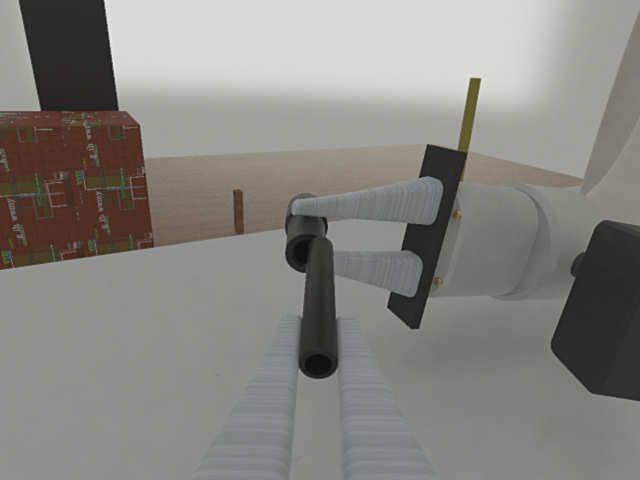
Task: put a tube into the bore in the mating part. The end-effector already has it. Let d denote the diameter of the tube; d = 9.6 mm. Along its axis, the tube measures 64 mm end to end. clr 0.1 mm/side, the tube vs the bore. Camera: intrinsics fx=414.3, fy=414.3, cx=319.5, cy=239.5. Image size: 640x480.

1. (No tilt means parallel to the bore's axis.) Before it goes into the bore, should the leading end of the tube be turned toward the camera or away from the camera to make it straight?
away
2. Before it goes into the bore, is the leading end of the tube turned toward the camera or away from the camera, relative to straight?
toward
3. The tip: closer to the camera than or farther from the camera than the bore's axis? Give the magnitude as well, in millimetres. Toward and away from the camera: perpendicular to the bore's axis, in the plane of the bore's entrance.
Closer, 3 mm
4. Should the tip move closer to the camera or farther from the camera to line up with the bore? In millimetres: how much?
Farther, 3 mm
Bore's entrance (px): (306, 253)
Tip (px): (320, 248)
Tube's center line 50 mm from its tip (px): (318, 328)
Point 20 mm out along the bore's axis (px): (306, 276)
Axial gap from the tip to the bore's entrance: 2 mm
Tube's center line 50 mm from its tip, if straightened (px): (327, 318)
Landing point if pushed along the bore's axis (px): (320, 246)
